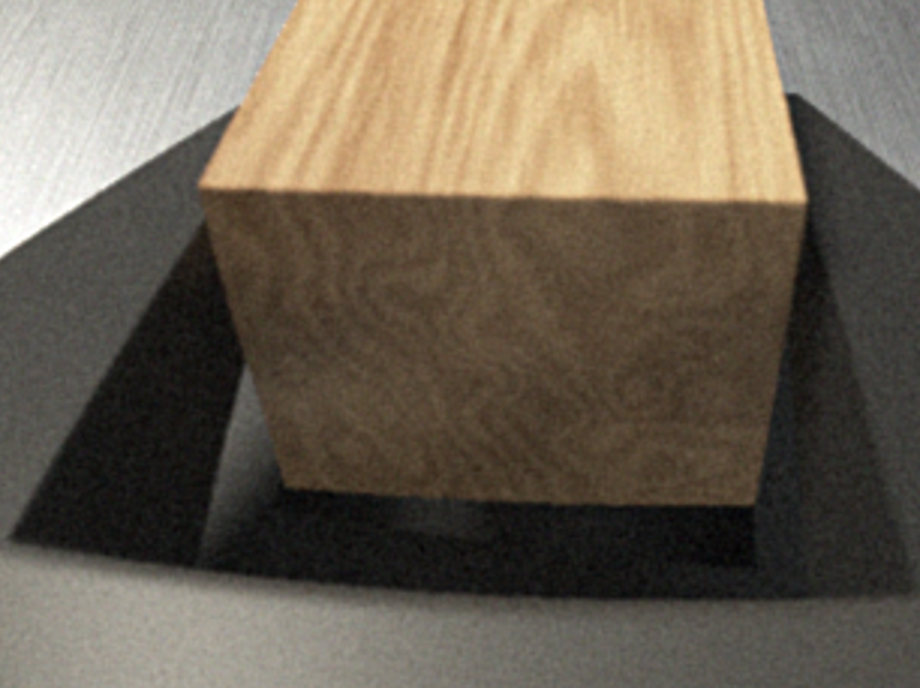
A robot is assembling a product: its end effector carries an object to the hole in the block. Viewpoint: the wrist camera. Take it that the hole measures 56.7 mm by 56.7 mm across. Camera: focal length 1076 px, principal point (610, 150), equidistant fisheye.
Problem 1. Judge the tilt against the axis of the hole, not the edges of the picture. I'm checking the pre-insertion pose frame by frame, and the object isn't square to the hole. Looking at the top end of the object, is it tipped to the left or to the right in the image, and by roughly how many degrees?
To the left, about 10.4°
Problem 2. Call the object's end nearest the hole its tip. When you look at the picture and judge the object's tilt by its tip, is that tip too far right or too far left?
The tip is too far right.
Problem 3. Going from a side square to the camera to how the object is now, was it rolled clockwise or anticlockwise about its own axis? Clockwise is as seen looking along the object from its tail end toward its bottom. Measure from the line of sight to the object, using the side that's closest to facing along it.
Clockwise
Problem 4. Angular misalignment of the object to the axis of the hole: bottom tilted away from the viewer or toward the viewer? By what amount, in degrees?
4.8 degrees toward
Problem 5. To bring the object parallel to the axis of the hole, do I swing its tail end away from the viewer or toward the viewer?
Toward
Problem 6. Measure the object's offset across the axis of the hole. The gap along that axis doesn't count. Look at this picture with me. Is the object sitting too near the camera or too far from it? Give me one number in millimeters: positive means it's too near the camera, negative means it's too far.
+2.7 mm
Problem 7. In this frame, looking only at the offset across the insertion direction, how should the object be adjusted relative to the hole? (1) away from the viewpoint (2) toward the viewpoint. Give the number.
1
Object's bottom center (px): (532, 335)
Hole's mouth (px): (535, 354)
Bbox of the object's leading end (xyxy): [286, 203, 753, 505]
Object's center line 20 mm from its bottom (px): (526, 209)
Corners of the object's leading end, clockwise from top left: (369, 203), (724, 211), (753, 505), (286, 487)
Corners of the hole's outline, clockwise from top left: (361, 174), (734, 231), (757, 569), (273, 507)
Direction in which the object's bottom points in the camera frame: [-0.01, 0.82, 0.58]
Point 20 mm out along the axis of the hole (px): (557, 251)
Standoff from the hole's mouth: 7.0 mm
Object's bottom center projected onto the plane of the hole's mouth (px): (525, 368)
